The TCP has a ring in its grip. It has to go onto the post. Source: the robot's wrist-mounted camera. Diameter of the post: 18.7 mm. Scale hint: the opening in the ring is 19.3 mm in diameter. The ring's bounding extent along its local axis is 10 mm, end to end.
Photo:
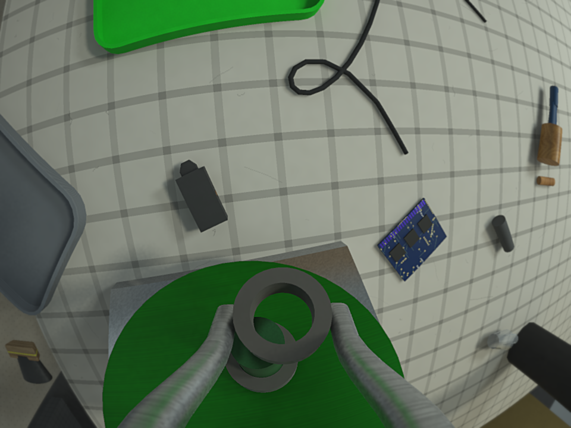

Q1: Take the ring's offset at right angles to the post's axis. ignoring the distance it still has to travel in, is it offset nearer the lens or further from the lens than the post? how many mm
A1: further from the lens, 4.9 mm
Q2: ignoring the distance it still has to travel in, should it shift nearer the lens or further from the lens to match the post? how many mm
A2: nearer the lens, 4.9 mm
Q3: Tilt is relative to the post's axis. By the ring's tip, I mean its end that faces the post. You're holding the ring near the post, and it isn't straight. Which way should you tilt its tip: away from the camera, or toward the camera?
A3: toward
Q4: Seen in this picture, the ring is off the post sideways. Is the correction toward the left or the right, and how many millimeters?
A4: Toward the left, 9.6 mm
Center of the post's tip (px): (256, 342)
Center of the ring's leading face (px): (282, 320)
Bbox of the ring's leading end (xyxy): [237, 279, 327, 364]
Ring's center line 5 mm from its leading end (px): (282, 316)
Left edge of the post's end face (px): (229, 345)
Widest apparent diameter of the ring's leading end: 90 px
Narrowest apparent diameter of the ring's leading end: 85 px
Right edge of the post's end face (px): (284, 338)
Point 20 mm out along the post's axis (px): (250, 323)
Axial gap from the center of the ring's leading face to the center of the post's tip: 4.9 mm
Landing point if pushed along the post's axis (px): (282, 324)
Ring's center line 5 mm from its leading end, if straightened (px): (282, 314)
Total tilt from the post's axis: 6°
